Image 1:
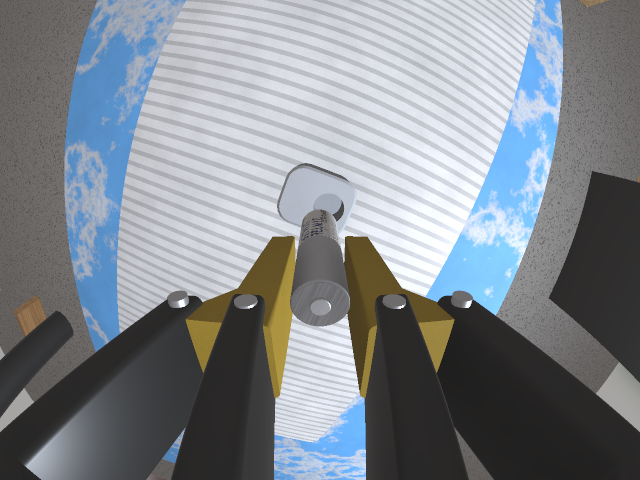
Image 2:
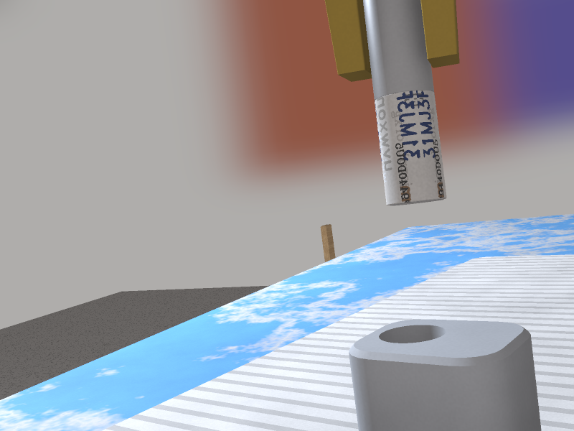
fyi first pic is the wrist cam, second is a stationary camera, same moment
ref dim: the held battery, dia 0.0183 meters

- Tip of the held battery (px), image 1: (319, 226)
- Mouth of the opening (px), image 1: (328, 208)
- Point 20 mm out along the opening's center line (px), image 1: (329, 215)
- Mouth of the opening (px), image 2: (412, 333)
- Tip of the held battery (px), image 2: (416, 202)
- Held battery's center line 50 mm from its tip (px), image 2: (397, 42)
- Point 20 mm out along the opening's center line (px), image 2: (404, 270)
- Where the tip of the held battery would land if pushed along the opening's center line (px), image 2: (432, 332)
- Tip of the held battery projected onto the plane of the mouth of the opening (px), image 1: (319, 209)
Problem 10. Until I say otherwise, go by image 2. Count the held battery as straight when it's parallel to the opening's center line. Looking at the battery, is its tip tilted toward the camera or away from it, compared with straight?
toward
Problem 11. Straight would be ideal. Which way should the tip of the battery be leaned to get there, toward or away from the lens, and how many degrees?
Away from the lens, 5°
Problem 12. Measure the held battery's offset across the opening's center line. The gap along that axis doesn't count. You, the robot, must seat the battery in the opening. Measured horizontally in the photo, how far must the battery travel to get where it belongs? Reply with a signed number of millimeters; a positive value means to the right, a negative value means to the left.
-6.1 mm
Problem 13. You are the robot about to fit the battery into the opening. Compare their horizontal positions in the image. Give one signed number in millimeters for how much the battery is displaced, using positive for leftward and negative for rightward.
-6.1 mm
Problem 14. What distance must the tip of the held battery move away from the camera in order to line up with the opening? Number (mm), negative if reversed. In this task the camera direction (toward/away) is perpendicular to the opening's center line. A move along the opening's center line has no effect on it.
0.4
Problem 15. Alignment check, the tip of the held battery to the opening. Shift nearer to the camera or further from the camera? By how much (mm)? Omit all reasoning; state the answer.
Further, 0.4 mm
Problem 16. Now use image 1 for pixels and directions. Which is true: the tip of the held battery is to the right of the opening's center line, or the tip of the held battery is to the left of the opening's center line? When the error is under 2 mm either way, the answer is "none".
Left
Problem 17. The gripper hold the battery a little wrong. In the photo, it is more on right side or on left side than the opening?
Left side
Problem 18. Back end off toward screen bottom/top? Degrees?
Toward screen bottom, 5°
